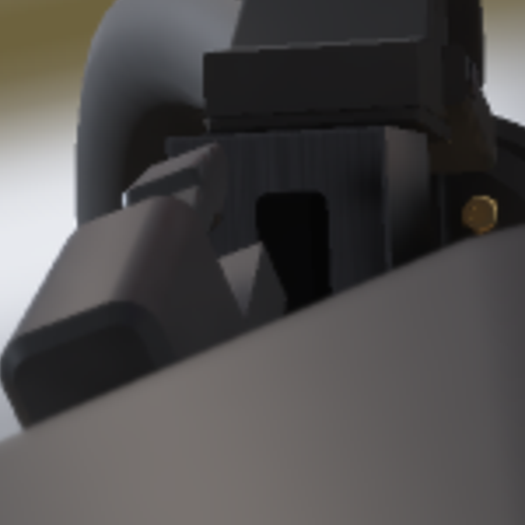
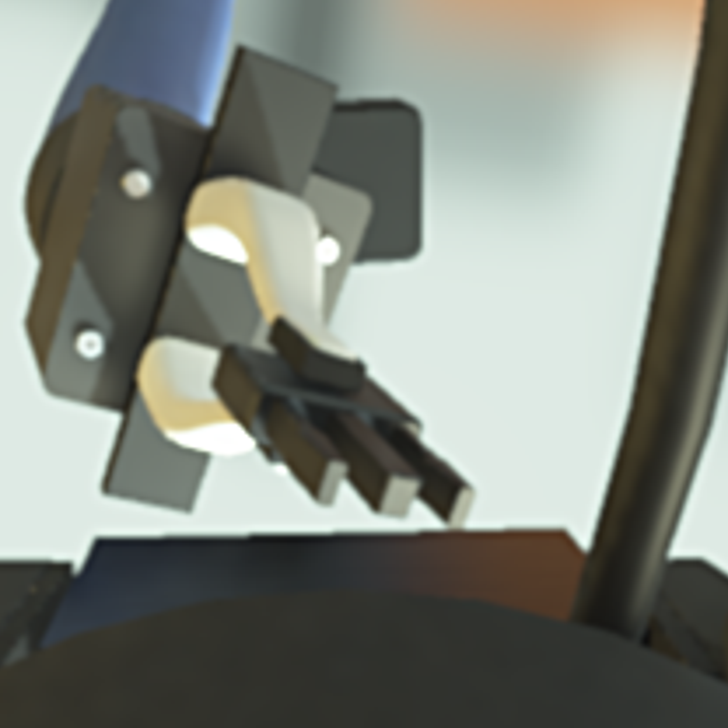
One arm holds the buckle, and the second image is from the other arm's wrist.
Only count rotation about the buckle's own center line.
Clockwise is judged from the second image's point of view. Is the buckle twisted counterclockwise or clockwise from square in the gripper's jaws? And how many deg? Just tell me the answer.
3° counterclockwise
